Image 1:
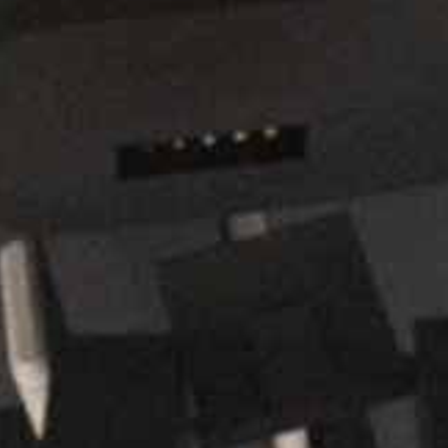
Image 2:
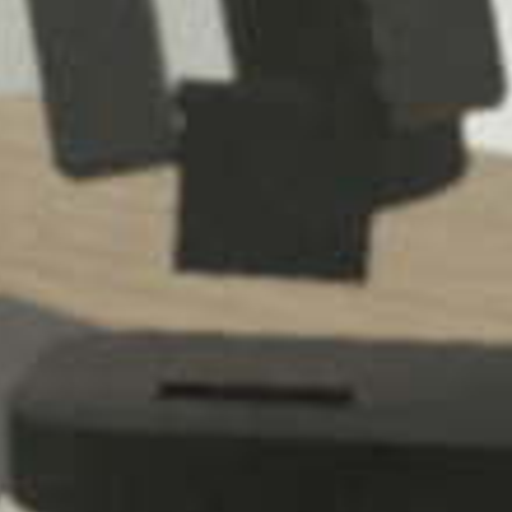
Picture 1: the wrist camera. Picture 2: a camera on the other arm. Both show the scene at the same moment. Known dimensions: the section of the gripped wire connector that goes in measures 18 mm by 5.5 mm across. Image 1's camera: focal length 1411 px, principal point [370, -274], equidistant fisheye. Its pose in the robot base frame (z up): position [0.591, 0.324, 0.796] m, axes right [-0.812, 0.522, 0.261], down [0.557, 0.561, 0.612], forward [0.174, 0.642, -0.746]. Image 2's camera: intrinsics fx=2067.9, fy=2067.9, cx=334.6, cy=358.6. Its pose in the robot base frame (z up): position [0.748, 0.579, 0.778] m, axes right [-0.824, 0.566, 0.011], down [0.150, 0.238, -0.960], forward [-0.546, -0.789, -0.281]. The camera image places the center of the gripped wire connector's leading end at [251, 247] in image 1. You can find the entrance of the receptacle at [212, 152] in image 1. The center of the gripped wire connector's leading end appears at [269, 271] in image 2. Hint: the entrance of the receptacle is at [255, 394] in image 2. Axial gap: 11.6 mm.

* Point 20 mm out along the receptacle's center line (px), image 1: [257, 334]
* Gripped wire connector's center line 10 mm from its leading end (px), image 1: [284, 345]
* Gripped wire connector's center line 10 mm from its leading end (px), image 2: [277, 167]
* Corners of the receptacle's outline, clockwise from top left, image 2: [163, 381], [356, 388], [350, 407], [152, 399]
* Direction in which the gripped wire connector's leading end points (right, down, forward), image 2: [-0.08, 0.93, 0.36]
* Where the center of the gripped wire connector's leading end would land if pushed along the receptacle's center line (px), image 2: [269, 391]
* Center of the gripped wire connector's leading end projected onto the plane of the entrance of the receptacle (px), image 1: [225, 144]
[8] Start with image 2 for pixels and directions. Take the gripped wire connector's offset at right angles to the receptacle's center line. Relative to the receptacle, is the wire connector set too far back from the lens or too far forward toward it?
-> Too far back from the lens, 0.9 mm.
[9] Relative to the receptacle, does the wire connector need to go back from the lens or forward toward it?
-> Forward toward the lens, 0.9 mm.
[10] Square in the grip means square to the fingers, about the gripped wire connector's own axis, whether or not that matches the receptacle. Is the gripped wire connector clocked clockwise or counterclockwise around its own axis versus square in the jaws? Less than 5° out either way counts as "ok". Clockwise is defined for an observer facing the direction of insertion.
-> ok
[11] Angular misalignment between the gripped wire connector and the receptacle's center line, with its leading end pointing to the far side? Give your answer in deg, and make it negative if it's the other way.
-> 5.3
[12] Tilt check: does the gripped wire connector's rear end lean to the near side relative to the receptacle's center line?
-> Yes
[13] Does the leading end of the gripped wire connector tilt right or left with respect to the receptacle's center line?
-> Left
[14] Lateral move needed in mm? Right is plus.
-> -1.3 mm
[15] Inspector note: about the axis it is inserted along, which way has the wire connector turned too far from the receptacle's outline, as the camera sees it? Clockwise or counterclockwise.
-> counterclockwise
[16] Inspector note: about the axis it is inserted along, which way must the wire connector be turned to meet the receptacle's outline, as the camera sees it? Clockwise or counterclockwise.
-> clockwise
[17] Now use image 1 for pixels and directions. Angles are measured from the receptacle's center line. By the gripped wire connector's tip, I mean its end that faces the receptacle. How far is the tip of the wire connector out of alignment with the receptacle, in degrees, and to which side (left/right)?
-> 3.6 degrees, left
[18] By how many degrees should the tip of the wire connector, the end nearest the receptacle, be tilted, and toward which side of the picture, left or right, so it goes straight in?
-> 3.6° to the right
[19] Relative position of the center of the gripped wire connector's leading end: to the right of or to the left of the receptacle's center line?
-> Right
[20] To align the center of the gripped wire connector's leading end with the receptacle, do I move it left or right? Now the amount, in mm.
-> 1.4 mm left
